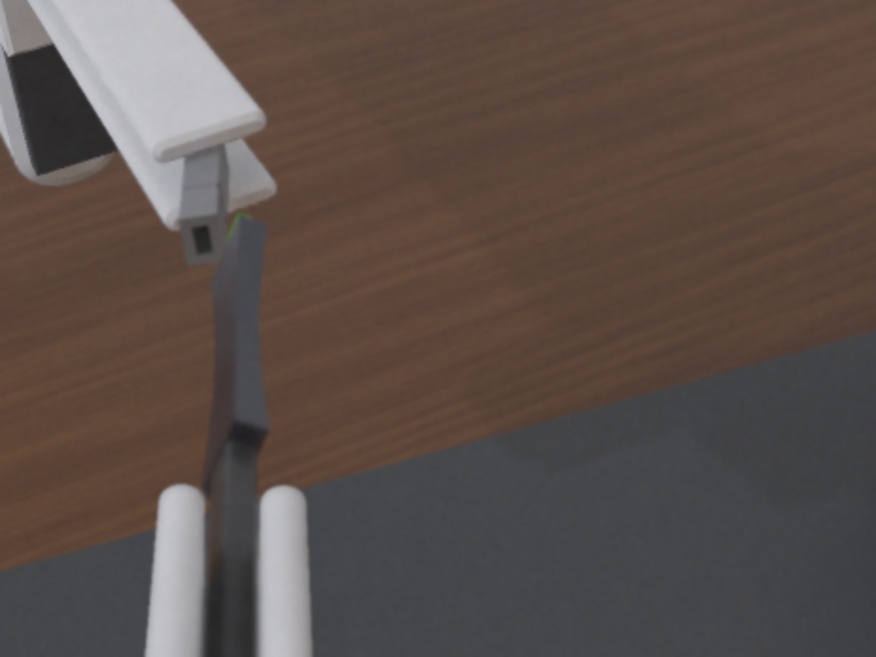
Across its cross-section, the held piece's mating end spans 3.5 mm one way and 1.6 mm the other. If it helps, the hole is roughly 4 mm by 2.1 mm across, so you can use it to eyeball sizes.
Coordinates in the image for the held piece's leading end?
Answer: [239, 226]
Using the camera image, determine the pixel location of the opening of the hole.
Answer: [202, 240]
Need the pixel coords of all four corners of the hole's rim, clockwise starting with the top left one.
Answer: [191, 227], [208, 224], [213, 253], [196, 255]
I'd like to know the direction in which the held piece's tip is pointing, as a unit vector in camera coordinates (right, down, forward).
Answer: [-0.03, -0.43, 0.90]
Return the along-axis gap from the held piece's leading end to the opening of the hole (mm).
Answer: 8.1
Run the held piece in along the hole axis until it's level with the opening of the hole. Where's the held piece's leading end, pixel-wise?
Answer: [240, 191]
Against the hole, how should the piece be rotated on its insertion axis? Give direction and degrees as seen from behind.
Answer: Anticlockwise 30°
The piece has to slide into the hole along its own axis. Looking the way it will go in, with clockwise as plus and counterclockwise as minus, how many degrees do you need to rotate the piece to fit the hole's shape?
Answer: -30°
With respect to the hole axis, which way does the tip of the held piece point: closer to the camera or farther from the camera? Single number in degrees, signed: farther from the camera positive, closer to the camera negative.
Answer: 0
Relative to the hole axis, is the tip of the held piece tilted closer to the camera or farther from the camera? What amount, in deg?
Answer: 0°
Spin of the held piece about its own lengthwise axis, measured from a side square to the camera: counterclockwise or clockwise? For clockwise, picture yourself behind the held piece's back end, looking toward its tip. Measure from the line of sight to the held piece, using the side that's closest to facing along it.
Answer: clockwise
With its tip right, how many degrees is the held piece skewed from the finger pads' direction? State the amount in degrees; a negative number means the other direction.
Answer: 0
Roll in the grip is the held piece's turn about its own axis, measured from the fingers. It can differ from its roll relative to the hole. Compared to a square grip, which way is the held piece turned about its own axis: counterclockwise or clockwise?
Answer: clockwise
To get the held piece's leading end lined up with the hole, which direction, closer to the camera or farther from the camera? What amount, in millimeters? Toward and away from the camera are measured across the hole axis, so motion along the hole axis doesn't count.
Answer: 7.0 mm farther
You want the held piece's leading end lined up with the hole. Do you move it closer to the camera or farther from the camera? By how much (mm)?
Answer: 7.0 mm farther
